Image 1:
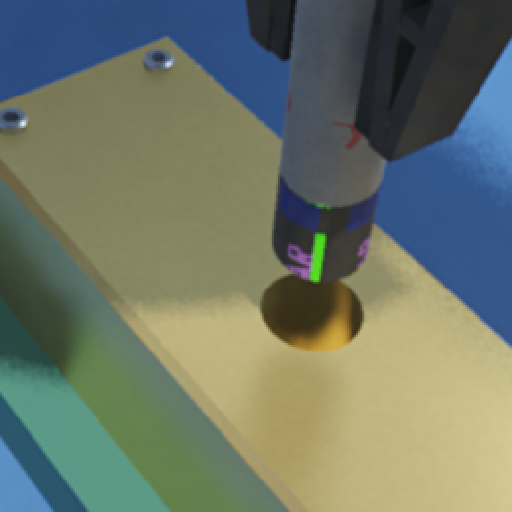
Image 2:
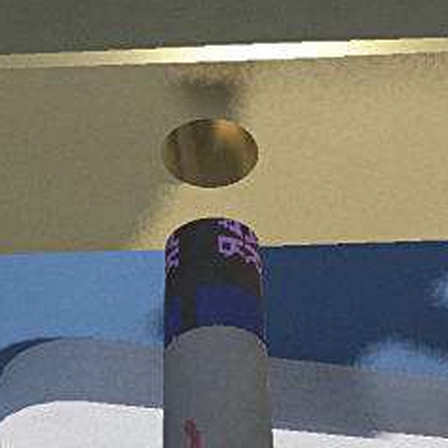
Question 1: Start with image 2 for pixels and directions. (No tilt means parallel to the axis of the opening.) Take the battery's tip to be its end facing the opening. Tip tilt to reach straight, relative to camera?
3° away from the camera.

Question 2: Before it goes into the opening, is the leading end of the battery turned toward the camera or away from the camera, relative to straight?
toward

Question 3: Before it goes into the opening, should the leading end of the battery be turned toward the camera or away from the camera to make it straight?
away

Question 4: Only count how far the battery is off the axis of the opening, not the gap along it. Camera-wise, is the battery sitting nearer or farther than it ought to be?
farther

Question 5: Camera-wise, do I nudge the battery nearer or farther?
nearer

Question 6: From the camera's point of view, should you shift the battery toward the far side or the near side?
The near side

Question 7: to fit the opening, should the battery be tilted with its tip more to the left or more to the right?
right
